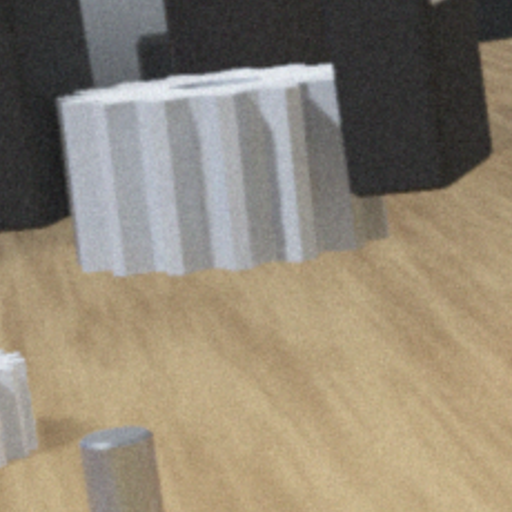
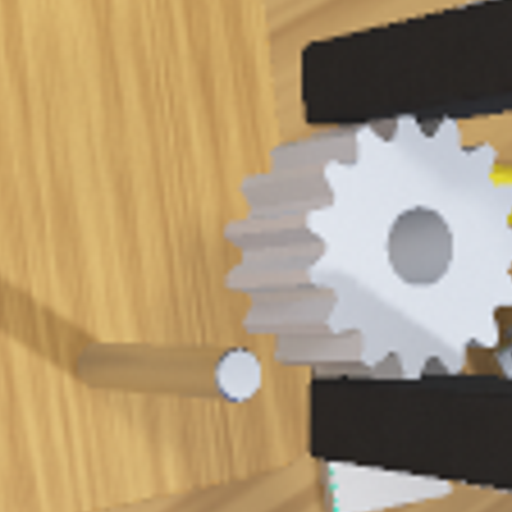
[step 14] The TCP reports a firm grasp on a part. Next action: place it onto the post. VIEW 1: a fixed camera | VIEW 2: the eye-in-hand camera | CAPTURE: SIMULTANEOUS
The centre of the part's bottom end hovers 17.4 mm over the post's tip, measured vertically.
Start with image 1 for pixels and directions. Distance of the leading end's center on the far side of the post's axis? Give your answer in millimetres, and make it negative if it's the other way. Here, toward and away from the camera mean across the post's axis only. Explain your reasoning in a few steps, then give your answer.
Image 1: leading end at (234,248), post at (115,434)
Image 2: leading end at (329,254), post at (240,374)
Let g be the gap along the axis, d the offset away from image 1's camera, and s the offset to the right in image 1
s ≈ 13.7 mm
In image 1 it looks 15.6 mm out along the axis: 0.98 g + 0.21 d - 0.01 s = 15.6
In image 2 it looks 9.3 mm out along the axis: 0.58 g - 0.71 d - 0.39 s = 9.3
Solving: g = 17.4 mm, d = -6.4 mm
Answer: -6.4
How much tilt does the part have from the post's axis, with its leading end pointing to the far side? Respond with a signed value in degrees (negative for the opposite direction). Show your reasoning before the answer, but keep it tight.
If it were straight, the part would be seen about 82° from end-on
It's seen about 82° from end-on
Its back end leans 82 - 82 = 0°
Answer: 0
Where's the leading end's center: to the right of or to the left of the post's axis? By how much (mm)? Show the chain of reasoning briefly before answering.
Leading end at (234,248), post at (115,434)
Gap along the axis ≈ 17.4 mm
Pushed straight on, it lands at (258,428)
Its miss has a component of 143.0 px right
Scale that way ≈ 10.41 px/mm
Offset = 143.0 / 10.41 = 13.7 mm
Answer: Right, 13.7 mm
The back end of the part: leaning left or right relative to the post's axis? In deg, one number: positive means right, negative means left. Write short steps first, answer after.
Leading end at (234,248)
10 mm back along its center line: (222,140)
If it were straight, that would be at (219,141)
The difference has a component of 2.7 px right
At about 10.81 px/mm, that's 2.7 / 10.81 = 0.2 mm
Its back end leans asin(0.2 / 10) = 1° that way, so its leading end points left
Answer: +1
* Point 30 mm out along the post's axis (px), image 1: (68,126)
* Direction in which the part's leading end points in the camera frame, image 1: [0.10, 0.96, 0.25]
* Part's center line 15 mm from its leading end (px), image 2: (418,246)
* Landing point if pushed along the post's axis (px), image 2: (241,259)
